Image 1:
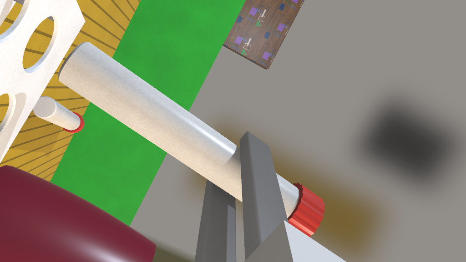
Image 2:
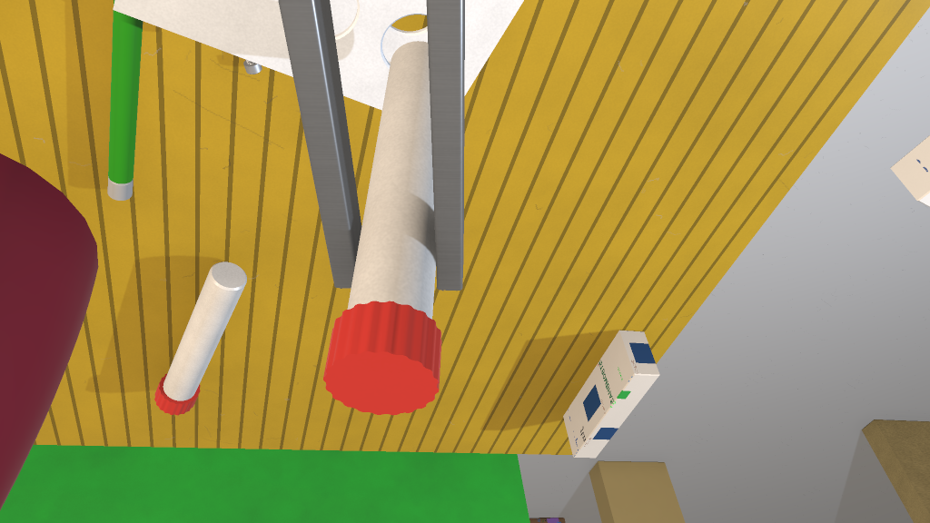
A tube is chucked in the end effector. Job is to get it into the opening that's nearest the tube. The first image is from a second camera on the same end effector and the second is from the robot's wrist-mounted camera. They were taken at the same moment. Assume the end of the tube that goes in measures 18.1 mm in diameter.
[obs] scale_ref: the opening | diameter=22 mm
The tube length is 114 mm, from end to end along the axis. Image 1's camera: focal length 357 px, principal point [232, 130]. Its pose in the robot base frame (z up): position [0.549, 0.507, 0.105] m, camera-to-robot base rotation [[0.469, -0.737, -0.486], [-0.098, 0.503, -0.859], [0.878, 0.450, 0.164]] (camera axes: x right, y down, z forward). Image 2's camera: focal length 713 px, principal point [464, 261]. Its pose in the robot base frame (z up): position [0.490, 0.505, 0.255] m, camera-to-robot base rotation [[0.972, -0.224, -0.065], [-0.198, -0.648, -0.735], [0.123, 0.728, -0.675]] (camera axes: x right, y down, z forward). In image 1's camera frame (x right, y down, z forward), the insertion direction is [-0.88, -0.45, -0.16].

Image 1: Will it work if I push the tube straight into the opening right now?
No. Swing the tube's rear end 8° toward the top of the picture and 3° toward the viewer, pivoting on its tip. Then guide it straight in.
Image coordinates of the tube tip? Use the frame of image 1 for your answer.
[72, 60]
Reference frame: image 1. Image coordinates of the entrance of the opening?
[42, 44]
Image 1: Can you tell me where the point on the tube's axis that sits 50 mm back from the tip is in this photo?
[184, 136]
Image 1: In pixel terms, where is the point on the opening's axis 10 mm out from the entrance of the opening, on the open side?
[68, 57]
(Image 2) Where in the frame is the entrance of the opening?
[417, 47]
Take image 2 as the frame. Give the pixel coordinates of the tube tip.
[420, 66]
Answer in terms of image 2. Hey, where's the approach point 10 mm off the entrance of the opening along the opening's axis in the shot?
[419, 65]
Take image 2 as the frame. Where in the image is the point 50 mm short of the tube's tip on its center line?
[407, 172]
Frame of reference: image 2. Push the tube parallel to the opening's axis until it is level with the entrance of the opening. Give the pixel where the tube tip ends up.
[417, 46]
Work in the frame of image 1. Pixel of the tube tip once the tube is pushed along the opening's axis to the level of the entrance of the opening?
[41, 44]
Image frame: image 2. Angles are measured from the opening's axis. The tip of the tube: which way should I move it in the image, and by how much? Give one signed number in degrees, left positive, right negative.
8°
